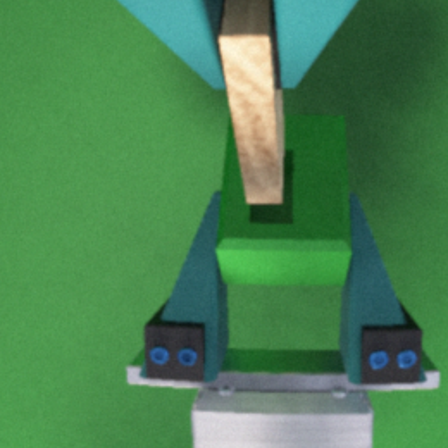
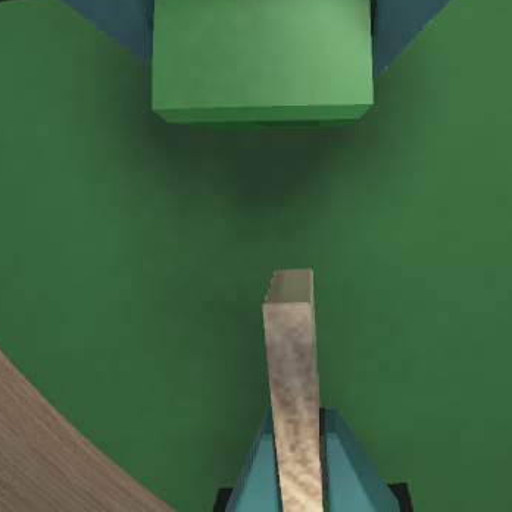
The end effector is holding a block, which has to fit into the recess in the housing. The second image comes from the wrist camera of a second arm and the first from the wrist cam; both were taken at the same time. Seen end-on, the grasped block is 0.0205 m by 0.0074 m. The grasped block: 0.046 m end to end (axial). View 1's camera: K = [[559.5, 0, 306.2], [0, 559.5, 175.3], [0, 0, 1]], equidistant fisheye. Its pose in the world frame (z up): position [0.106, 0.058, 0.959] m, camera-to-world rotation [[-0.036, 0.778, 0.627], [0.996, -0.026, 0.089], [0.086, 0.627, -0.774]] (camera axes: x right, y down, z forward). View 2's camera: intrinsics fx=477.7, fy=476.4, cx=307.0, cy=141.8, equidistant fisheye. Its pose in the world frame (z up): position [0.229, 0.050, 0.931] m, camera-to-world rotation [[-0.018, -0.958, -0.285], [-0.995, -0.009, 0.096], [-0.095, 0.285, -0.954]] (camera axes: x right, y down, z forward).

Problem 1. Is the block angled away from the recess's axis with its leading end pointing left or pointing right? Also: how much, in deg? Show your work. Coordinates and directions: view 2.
Leading end at [290, 284]
30 mm back along its center line: [300, 425]
If it were straight, that would be at [294, 425]
The difference has a component of 6.1 px right
At about 5.18 px/mm, that's 6.1 / 5.18 = 1.2 mm
Its rear end leans asin(1.2 / 30) = 2° that way, so its leading end points left
Answer: left, 2 deg
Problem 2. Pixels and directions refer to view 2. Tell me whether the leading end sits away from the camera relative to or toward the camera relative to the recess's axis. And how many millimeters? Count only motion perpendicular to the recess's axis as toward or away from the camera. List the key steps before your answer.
View 2: leading end at [290, 284], recess at [289, 124]
View 1: leading end at [266, 164], recess at [272, 184]
Let g be the gap along the axis, d the offset away from view 2's camera, and s the offset to the right in view 2
s ≈ -0.5 mm
In view 2 it looks 28.0 mm out along the axis: 1.0 g + 0.04 d = 28.0
In view 1 it looks 4.5 mm out along the axis: 0.55 g + 0.83 d + 0.1 s = 4.5
Solving: g = 28.5 mm, d = -13.4 mm
Answer: toward, 13.4 mm
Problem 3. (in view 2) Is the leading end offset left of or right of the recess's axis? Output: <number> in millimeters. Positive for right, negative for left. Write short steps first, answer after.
Leading end at [290, 284], recess at [289, 124]
Gap along the axis ≈ 28.5 mm
Pushed straight in, it lands at [286, 121]
Its miss has a component of 2.9 px left
Scale that way ≈ 5.43 px/mm
Offset = 2.9 / 5.43 = 0.5 mm
Answer: -0.5
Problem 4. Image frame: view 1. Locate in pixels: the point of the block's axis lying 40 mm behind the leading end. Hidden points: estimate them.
[251, 25]
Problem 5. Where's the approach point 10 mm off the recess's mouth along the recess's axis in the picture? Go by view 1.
[271, 163]
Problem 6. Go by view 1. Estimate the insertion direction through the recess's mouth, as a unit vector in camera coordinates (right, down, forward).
[-0.03, 0.57, 0.82]
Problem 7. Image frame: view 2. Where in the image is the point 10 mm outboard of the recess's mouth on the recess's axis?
[290, 174]
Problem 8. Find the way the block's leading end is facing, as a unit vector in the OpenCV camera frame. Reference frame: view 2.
[-0.06, -1.00, 0.00]
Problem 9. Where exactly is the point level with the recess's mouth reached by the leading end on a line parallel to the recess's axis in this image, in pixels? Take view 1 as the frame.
[269, 227]
